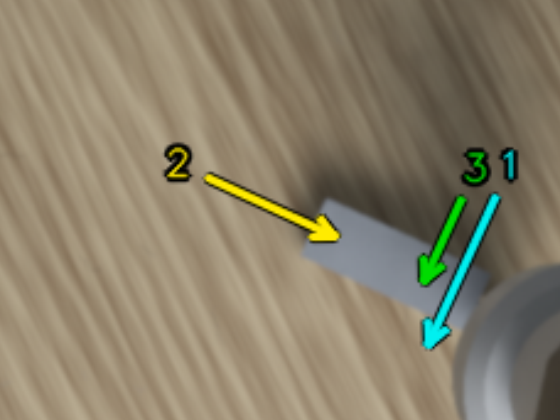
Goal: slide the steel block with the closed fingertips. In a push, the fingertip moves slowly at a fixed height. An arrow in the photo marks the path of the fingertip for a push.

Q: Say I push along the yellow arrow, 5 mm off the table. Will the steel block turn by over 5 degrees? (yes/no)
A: no

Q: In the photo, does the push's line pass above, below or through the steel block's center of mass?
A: Through it

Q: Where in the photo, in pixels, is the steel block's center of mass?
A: (394, 265)

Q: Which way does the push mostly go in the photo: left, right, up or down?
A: right

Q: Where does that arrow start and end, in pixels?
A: From (208, 178) to (334, 236)
